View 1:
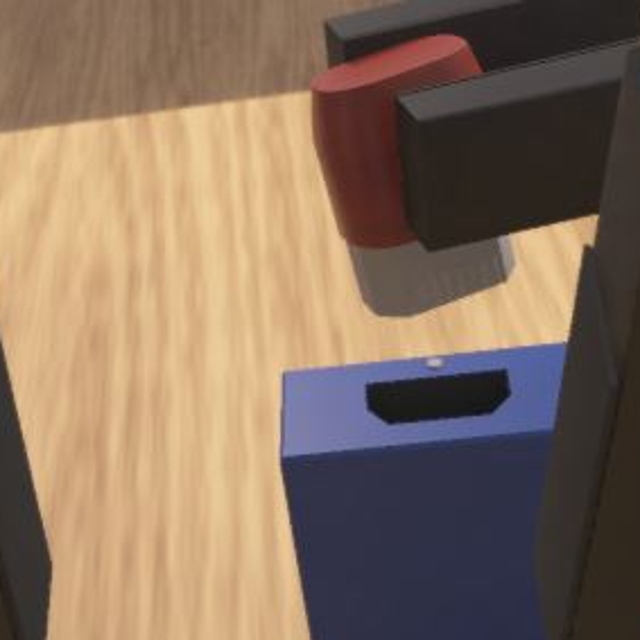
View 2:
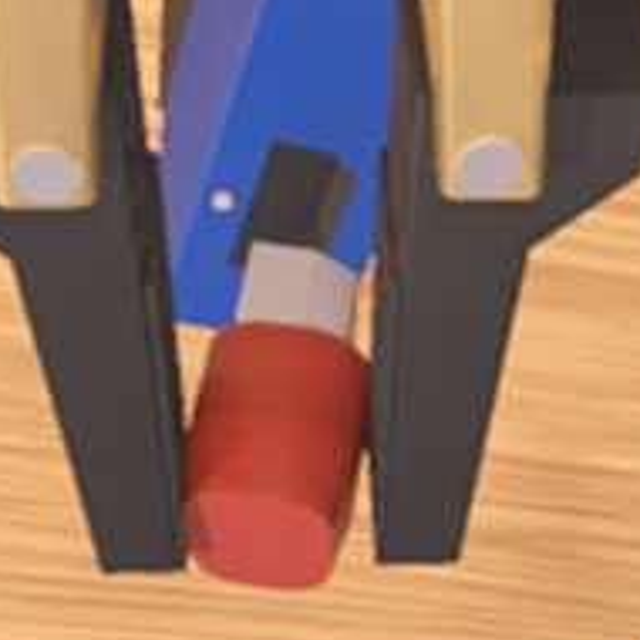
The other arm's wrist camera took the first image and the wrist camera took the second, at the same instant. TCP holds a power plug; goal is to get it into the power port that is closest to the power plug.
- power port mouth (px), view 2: [294, 214]
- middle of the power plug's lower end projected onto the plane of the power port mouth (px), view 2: [302, 201]
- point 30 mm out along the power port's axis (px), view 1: [417, 178]
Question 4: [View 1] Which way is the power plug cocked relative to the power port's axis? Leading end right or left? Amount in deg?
9° right
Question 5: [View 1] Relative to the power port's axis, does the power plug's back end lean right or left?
left
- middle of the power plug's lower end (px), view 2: [306, 307]
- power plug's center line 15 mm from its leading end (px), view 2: [281, 430]
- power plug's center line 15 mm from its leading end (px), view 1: [414, 170]
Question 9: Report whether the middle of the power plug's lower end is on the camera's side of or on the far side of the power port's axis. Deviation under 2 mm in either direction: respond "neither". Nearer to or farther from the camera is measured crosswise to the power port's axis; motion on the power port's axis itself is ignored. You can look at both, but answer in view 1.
neither
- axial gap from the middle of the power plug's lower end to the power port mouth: 15.4 mm
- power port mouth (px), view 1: [438, 397]
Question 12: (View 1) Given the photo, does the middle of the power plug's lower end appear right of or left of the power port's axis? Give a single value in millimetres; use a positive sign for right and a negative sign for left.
+2.0
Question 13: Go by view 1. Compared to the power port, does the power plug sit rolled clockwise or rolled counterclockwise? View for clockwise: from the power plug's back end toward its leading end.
counterclockwise
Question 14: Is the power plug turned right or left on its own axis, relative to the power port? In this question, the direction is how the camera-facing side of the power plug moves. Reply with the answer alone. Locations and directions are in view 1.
right
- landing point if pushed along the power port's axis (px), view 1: [453, 396]
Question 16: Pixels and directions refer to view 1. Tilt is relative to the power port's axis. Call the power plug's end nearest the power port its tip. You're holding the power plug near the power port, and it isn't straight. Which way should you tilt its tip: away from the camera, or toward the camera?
away
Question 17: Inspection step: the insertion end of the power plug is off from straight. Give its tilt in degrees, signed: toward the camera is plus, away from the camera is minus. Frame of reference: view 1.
9°
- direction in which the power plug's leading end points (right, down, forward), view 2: [0.14, -0.86, 0.49]
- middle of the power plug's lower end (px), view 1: [444, 289]
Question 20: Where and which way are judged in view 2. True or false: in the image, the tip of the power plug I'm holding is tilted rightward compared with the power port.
True
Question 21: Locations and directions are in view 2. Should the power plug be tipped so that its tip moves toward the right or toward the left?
Its tip should move toward the left.
